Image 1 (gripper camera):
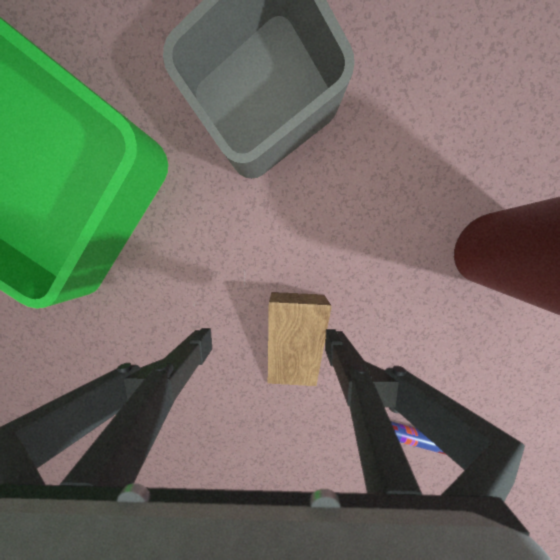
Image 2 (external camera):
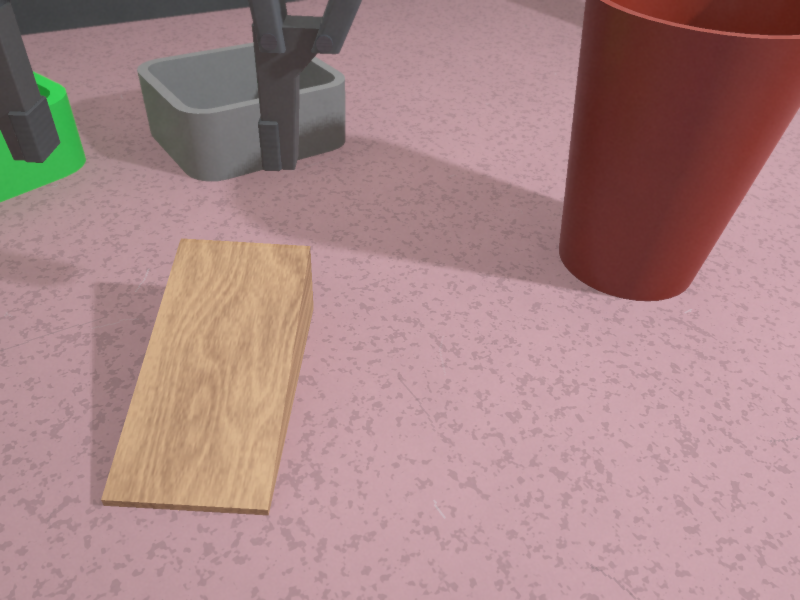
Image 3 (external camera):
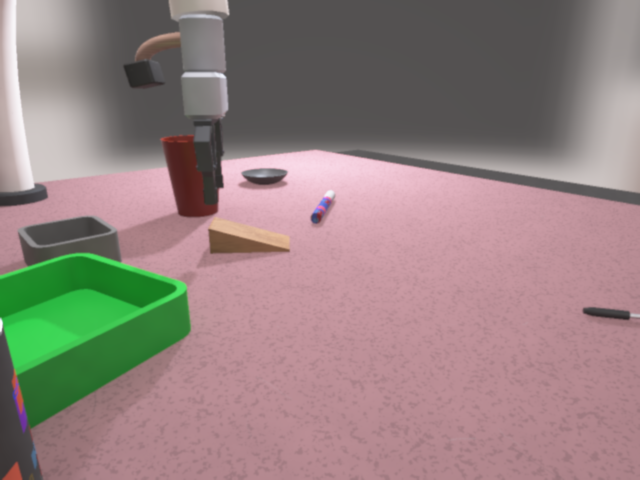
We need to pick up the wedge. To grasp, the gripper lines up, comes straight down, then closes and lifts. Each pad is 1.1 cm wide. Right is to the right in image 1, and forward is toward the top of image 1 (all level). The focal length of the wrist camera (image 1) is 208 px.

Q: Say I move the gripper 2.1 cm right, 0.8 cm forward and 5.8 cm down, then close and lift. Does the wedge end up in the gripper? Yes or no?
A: Yes

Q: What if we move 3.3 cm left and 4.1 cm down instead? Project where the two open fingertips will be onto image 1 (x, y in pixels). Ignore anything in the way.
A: [188, 313] and [273, 314]

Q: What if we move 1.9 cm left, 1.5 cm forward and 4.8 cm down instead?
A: [208, 293] and [291, 293]

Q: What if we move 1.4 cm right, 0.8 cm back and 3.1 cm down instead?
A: [245, 329] and [335, 330]
